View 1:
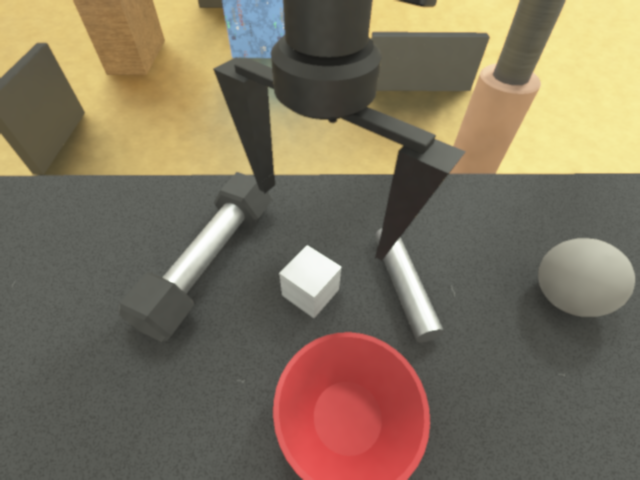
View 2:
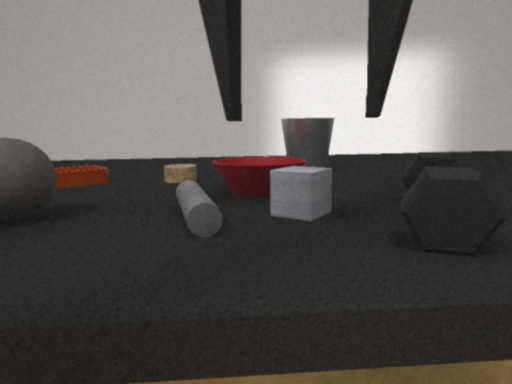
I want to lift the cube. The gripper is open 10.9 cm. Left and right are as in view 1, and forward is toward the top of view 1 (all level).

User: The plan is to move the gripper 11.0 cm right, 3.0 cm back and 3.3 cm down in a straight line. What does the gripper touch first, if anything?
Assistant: Nothing
